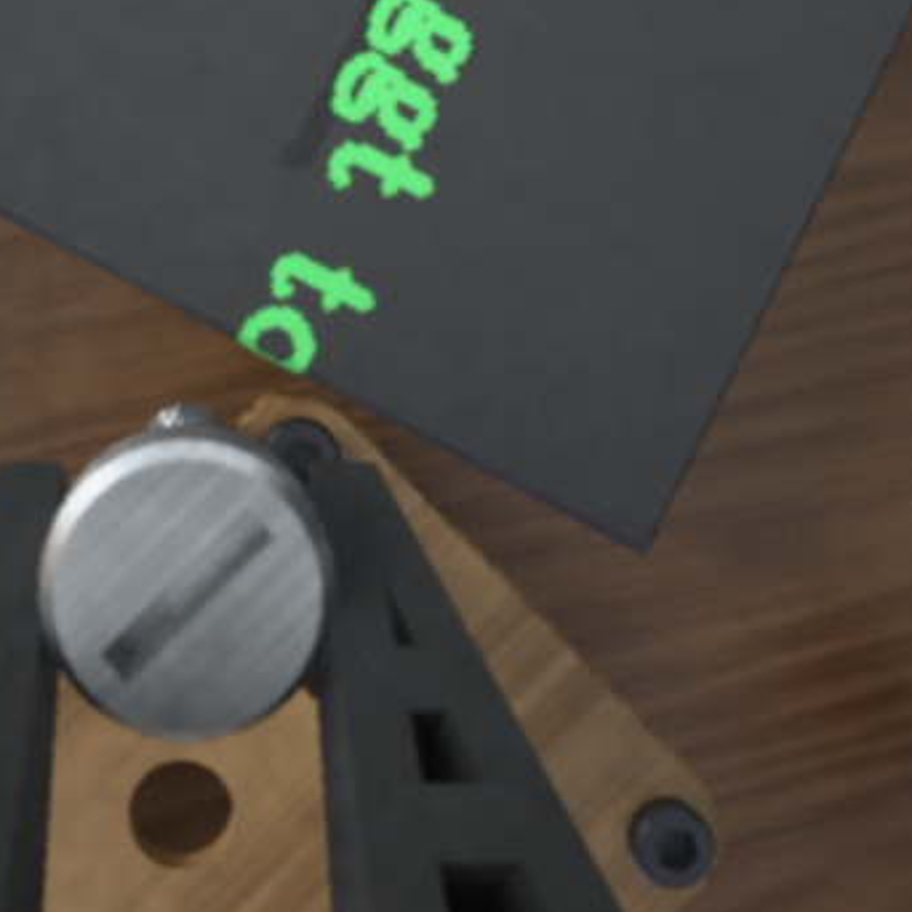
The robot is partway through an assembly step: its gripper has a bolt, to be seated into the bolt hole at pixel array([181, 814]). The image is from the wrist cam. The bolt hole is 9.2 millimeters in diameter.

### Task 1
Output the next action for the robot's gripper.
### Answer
Shift the bolt 31.1 mm further from the camera. Then slide it straight in.
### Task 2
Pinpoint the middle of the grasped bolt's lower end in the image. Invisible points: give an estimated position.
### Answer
(186, 448)
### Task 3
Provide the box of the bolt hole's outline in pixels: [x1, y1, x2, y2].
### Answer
[128, 760, 234, 869]
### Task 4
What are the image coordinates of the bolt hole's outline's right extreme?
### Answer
(234, 815)
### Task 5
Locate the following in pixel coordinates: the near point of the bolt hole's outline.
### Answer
(181, 759)
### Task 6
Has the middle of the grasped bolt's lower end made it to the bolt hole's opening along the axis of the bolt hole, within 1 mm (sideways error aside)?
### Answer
yes
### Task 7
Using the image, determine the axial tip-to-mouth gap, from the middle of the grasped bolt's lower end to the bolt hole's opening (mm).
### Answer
0.2 mm
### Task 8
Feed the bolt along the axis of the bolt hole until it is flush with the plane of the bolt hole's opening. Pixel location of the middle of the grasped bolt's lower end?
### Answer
(186, 448)
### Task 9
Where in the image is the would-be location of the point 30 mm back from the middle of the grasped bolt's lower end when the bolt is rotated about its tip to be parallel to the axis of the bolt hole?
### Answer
(185, 546)
